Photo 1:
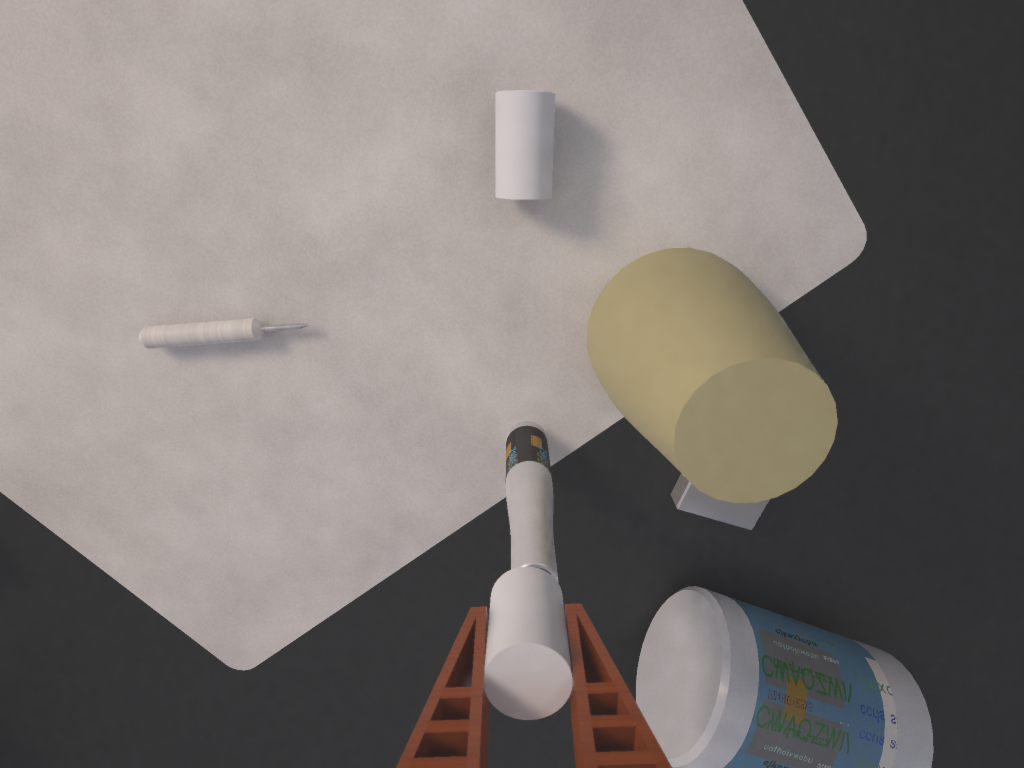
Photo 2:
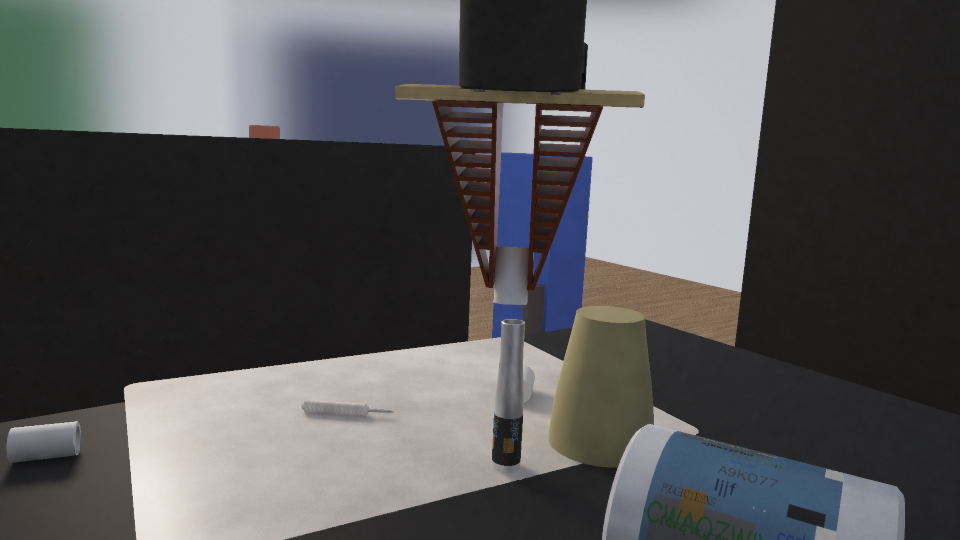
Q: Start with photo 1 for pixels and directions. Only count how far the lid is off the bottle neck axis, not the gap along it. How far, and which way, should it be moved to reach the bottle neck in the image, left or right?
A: 2.2 mm right
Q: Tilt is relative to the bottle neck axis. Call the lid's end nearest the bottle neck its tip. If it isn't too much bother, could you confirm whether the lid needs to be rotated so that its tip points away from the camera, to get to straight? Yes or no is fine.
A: No
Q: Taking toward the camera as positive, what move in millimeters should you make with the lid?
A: -2.9 mm
